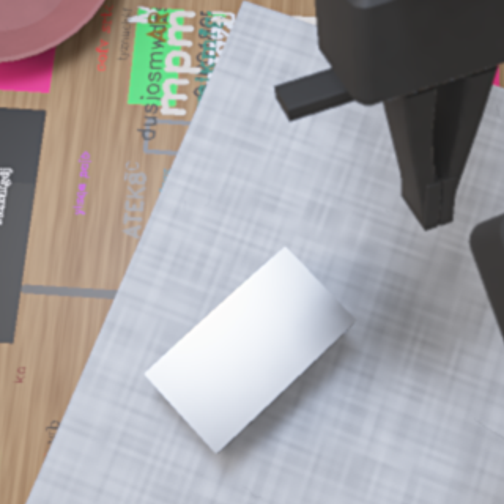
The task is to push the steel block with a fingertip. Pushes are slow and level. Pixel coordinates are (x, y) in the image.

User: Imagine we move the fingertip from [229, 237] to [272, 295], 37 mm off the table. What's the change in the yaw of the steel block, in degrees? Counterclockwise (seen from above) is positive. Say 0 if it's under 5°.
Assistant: -19
